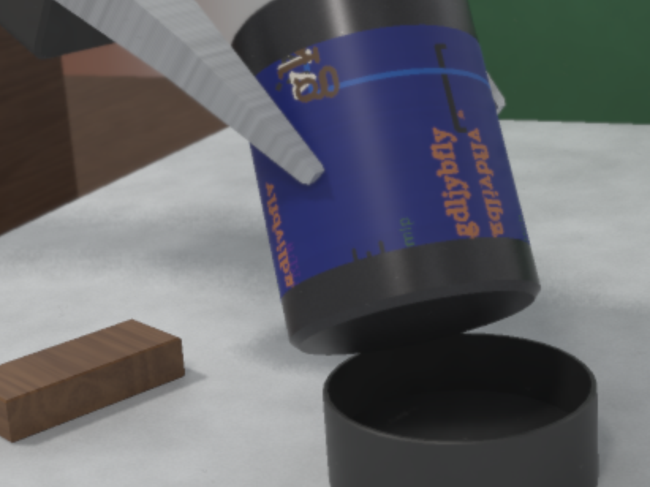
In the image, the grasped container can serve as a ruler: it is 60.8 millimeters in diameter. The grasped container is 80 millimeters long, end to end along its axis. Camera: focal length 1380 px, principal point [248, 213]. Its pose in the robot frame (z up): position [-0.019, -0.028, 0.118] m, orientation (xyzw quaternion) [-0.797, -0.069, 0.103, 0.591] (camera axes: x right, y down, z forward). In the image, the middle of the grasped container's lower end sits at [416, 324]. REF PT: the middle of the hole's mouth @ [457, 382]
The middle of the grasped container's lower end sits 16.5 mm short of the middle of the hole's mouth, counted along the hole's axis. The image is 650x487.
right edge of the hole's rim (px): [590, 378]
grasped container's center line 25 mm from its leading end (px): [393, 225]
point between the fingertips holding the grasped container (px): [413, 141]
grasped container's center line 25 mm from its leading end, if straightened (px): [411, 224]
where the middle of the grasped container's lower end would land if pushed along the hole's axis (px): [419, 389]

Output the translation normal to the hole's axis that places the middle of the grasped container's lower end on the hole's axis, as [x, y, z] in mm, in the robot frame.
[8.7, 4.4, 0.0]

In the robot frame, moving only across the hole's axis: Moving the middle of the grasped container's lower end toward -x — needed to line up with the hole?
no

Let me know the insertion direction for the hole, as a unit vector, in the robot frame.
[0.00, 0.00, -1.00]

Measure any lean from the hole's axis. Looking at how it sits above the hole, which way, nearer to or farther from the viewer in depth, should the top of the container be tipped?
Toward the viewer

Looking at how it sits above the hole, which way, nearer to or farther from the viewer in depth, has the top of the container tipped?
Away from the viewer

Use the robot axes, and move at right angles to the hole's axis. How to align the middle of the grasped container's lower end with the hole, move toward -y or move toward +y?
+y

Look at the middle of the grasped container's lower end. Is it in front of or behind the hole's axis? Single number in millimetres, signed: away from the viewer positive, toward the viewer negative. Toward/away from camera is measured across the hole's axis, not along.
-3.2
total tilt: 33°
